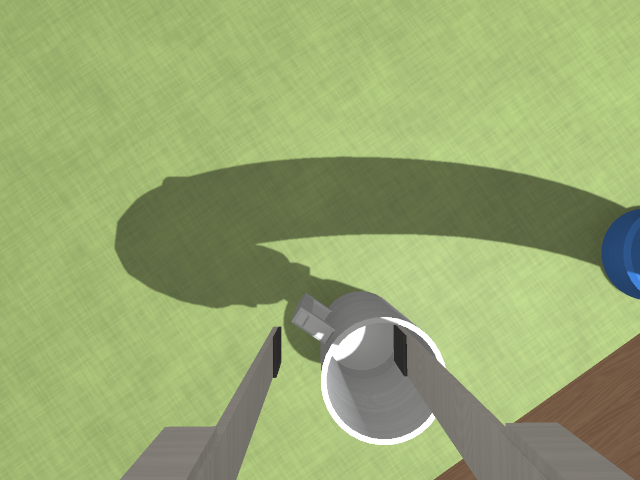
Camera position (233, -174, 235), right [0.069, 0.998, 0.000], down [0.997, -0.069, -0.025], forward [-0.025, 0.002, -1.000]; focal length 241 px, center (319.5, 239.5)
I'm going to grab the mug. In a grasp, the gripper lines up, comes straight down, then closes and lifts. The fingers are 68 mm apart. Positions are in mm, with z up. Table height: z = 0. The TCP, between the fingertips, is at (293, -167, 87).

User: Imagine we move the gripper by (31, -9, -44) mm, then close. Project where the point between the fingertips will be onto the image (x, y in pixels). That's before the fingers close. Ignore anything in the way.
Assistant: (325, 360)

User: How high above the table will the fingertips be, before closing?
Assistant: 43 mm

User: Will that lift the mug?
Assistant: Yes.

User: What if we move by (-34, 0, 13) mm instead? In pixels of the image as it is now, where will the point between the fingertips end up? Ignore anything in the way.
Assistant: (334, 291)

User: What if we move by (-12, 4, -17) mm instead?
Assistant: (340, 315)

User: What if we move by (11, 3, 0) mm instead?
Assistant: (343, 361)

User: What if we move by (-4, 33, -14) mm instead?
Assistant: (385, 325)

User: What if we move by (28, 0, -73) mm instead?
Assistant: (333, 341)

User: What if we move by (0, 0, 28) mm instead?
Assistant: (341, 366)
